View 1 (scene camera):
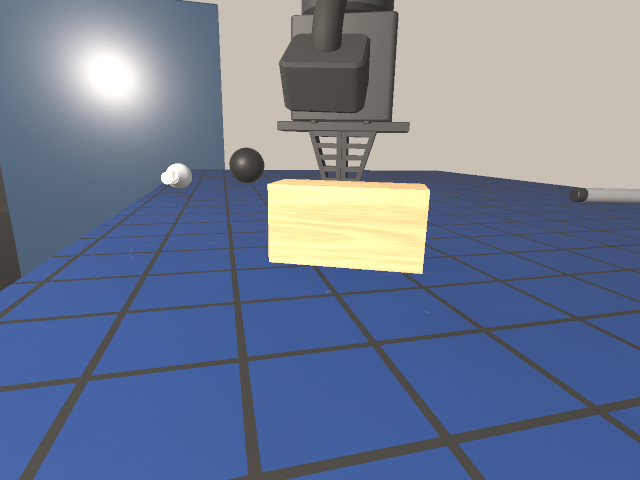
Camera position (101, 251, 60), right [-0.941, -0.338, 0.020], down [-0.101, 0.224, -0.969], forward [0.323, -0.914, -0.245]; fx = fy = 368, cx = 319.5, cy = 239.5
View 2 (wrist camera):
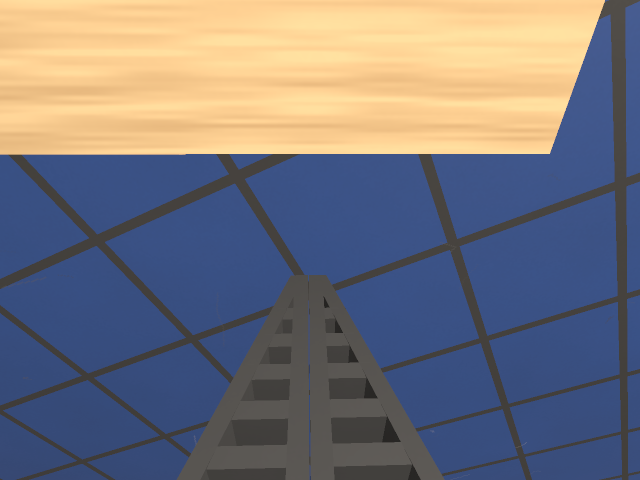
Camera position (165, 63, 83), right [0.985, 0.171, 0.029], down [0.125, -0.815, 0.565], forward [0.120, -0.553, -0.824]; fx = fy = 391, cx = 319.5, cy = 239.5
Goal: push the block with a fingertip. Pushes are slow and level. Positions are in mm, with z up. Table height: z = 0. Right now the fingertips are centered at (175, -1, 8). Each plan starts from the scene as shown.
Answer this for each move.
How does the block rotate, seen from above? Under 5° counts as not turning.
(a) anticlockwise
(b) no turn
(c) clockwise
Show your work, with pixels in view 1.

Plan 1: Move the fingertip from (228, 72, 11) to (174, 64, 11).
Center of mass: (347, 222)
Path: (218, 231) to (309, 237)
The line of the push goes through the center of mass.
That leaves almost no lever to turn it.
Answer: b

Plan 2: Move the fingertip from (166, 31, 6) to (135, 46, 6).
Center of mass: (347, 222)
Path: (339, 234) to (383, 245)
Looking along the push, its line passes 21 mm left of the center of mass.
Pushing on the left turns it clockwise.
Answer: c

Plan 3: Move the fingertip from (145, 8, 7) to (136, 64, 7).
Center of mass: (347, 222)
Path: (378, 228) to (375, 250)
Looking along the push, its line passes 16 mm left of the center of mass.
Pushing on the left turns it clockwise.
Answer: c
